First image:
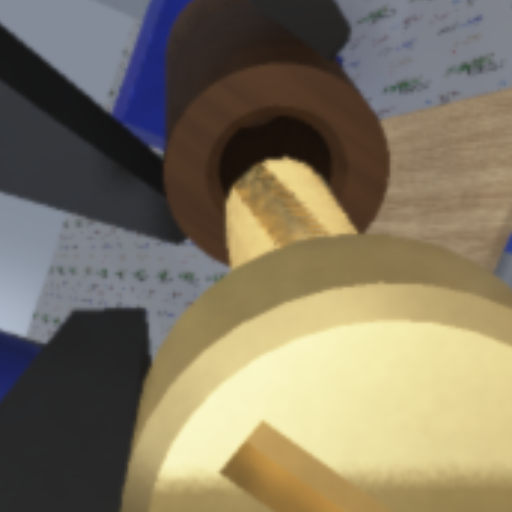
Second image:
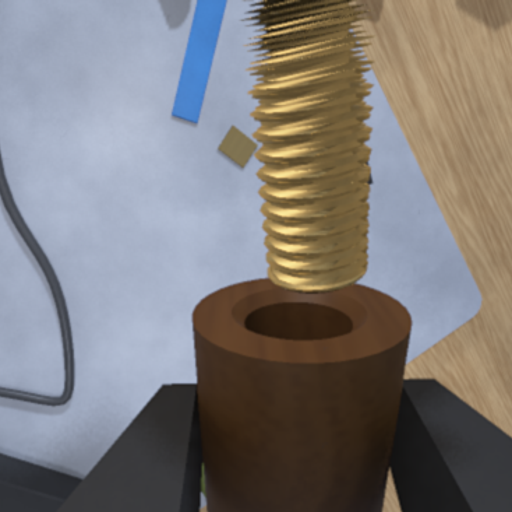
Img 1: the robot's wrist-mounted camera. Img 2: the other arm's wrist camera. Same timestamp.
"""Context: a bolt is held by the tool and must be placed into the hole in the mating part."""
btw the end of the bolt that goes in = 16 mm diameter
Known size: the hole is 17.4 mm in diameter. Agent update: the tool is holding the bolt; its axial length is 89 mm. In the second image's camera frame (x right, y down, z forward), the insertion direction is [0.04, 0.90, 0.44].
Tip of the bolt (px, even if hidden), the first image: [280, 210]
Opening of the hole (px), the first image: [276, 173]
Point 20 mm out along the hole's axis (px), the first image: [292, 225]
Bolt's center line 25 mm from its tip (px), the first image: [294, 255]
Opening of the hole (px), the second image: [298, 310]
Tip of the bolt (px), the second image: [316, 270]
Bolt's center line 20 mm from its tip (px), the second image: [311, 136]
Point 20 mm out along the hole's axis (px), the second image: [302, 178]
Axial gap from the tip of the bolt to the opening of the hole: 5.8 mm
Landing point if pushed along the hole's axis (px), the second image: [314, 304]
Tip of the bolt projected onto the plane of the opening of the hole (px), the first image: [275, 196]
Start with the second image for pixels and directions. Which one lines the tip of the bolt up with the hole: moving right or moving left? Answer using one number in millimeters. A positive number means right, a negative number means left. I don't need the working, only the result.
-2.6
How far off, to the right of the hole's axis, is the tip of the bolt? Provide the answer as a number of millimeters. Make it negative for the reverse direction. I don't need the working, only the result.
2.6
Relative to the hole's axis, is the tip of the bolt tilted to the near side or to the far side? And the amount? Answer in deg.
Far side, 9°
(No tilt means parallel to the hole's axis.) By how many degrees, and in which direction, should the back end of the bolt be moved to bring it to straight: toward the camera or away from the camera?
9°, away from the camera
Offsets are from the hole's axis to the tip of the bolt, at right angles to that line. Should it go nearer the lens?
Yes
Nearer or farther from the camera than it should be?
farther
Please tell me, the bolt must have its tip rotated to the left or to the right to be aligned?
To the left.
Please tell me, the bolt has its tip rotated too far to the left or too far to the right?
Too far to the right.
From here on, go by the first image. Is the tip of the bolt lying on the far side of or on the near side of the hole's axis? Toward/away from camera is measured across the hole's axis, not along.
Far side
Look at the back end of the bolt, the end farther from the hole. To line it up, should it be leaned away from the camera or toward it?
Away
